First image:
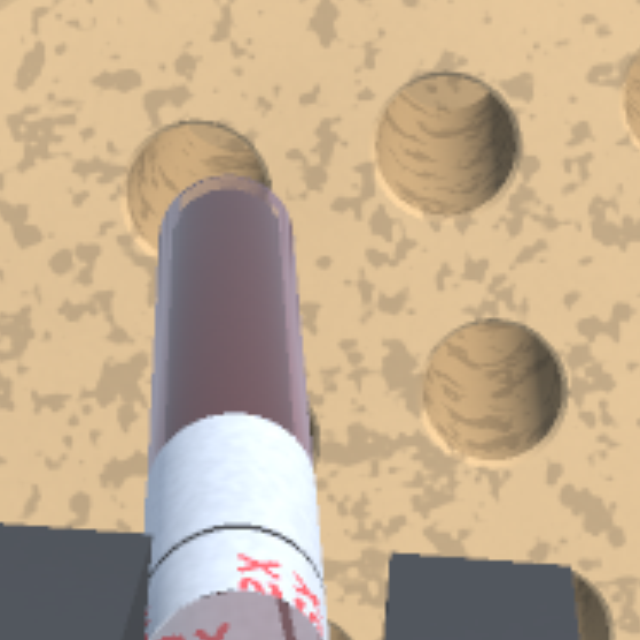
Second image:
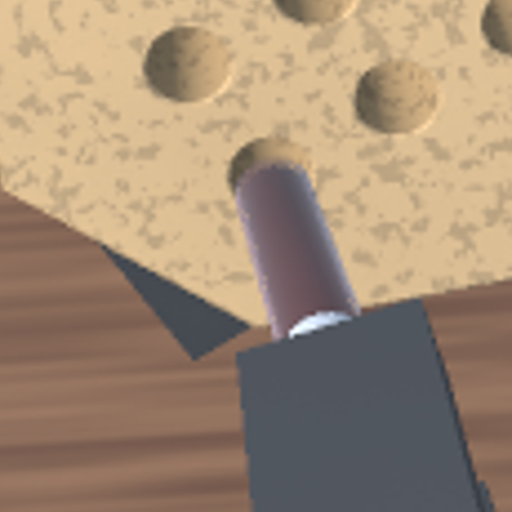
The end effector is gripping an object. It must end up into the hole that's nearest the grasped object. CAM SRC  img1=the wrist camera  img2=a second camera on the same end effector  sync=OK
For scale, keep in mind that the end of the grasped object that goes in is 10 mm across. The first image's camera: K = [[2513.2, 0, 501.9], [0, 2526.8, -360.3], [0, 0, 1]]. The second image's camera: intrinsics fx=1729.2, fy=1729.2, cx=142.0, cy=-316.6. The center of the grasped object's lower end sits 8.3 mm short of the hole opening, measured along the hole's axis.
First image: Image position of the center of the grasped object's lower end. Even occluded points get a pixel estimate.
[226, 234]
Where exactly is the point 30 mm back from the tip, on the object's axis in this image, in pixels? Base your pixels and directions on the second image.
[313, 311]
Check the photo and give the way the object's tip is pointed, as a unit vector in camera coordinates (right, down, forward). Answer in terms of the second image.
[-0.07, -0.16, 0.98]
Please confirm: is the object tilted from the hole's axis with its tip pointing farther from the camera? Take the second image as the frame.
Yes
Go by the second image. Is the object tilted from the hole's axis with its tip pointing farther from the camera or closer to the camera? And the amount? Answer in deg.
Farther, 7°
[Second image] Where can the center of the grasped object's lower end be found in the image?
[272, 190]
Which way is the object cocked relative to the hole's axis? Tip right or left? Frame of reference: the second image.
Left
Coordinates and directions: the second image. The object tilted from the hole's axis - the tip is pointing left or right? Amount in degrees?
Left, 5°
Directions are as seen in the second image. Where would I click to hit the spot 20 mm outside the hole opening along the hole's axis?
[285, 267]
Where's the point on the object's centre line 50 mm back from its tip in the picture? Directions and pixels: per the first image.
[232, 587]
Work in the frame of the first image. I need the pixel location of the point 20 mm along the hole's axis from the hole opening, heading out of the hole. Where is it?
[166, 273]
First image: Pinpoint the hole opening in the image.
[196, 195]
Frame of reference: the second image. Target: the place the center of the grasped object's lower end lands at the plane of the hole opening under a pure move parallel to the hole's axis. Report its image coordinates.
[267, 155]
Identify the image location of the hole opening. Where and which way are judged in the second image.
[271, 175]
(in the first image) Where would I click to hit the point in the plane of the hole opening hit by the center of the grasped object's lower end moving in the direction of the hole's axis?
[235, 203]
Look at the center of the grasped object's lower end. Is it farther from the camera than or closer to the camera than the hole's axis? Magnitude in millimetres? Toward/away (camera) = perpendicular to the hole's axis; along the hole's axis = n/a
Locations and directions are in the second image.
Closer, 3 mm
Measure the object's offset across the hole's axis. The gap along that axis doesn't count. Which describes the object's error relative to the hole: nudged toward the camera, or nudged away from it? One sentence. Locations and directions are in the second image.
It's nudged toward the camera.
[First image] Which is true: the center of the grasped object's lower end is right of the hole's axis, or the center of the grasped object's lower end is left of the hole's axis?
Right
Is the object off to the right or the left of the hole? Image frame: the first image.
It's off to the right.
